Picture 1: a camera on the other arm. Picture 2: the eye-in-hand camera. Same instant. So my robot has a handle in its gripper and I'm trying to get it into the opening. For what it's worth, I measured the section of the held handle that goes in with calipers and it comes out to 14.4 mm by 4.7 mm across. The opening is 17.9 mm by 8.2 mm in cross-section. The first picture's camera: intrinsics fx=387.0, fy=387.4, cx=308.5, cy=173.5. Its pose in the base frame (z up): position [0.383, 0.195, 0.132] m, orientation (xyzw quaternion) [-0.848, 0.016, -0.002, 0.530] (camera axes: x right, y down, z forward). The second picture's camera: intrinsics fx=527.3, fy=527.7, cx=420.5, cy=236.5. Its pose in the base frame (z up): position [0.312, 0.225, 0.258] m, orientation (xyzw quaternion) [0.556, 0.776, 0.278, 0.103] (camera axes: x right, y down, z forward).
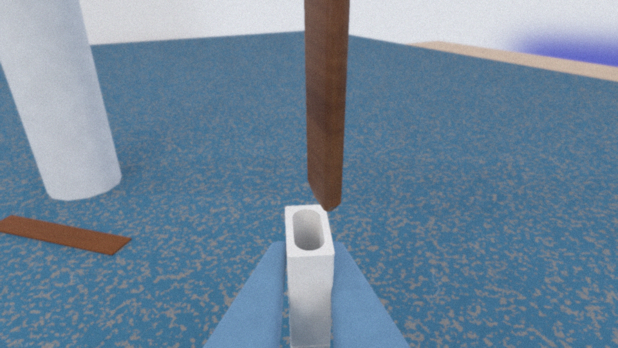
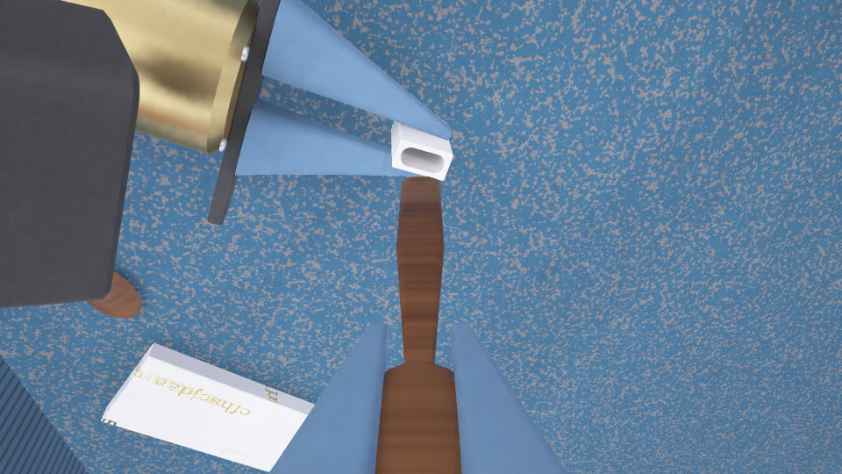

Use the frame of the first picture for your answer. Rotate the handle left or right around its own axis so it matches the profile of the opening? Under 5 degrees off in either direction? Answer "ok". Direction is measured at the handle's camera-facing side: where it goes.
left
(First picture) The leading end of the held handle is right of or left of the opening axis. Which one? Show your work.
Leading end at [323, 201], opening at [307, 228]
Gap along the axis ≈ 8.7 mm
Pushed straight in, it lands at [322, 227]
Its miss has a component of 15.1 px right
Scale that way ≈ 3.62 px/mm
Offset = 15.1 / 3.62 = 4.2 mm
Answer: right
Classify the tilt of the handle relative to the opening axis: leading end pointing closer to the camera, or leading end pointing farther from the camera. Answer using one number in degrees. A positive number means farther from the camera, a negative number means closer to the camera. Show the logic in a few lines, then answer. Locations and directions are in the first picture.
Leading end at [323, 201]
30 mm back along its center line: [324, 96]
If it were straight, that would be at [326, 92]
The difference has a component of 3.5 px closer to the camera
At about 1.54 px/mm, that's 3.5 / 1.54 = 2.3 mm
Its rear end leans asin(2.3 / 30) = 4° that way, so its leading end points farther from the camera
Answer: 4
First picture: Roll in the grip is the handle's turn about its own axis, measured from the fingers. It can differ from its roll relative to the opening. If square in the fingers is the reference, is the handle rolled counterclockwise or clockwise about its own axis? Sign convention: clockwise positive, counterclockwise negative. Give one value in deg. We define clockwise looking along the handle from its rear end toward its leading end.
0
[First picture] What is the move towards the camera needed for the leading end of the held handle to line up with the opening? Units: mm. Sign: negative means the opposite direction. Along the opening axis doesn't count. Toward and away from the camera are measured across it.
0.5
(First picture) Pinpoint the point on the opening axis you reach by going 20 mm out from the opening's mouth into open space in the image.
[307, 165]
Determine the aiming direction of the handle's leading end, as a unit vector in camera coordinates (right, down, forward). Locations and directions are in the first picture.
[0.01, 0.81, 0.58]
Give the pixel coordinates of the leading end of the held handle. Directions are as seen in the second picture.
[420, 179]
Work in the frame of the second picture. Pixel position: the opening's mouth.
[422, 160]
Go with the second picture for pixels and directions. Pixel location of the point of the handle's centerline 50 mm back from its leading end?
[420, 247]
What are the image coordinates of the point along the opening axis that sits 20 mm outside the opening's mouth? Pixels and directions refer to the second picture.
[426, 183]
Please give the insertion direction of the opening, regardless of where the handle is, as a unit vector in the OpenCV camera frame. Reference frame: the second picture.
[-0.06, -0.53, 0.84]
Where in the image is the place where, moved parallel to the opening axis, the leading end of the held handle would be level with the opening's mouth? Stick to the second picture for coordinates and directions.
[419, 169]
